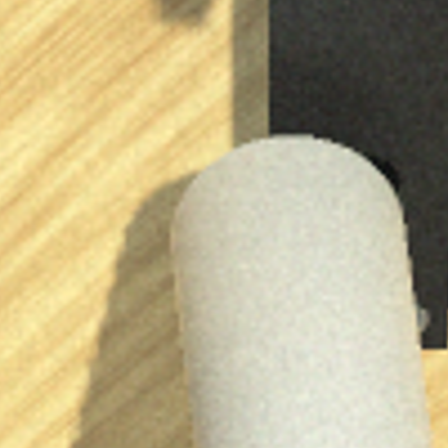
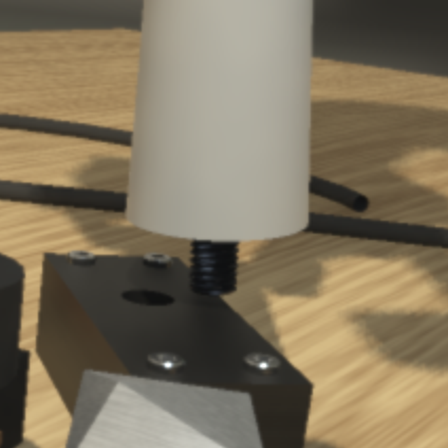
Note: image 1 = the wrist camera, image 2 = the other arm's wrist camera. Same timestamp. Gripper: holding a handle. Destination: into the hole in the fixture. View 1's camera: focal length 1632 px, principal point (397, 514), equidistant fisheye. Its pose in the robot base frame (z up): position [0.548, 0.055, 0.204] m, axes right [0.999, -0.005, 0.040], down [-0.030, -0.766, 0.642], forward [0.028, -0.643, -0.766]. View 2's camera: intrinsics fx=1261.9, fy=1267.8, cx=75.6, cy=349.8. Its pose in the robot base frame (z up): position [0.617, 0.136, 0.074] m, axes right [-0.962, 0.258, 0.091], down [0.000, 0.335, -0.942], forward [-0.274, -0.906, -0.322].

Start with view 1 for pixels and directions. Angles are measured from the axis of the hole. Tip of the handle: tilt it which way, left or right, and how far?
4° to the right

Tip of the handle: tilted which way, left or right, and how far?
4° to the left

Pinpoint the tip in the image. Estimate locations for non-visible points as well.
(282, 194)

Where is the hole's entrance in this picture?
(366, 185)

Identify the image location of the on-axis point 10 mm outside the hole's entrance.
(368, 223)

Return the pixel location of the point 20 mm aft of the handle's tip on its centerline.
(292, 275)

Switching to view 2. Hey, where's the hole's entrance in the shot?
(147, 297)

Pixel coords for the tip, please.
(212, 289)

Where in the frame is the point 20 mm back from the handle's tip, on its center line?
(219, 165)

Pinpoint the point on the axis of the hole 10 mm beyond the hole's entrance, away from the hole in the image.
(154, 236)

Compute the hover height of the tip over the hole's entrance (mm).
1.5

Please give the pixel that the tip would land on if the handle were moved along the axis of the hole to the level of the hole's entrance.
(211, 298)

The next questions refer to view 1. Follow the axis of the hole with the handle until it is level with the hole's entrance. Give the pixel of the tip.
(282, 188)

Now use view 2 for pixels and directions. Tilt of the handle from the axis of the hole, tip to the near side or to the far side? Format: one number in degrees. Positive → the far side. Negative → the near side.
1
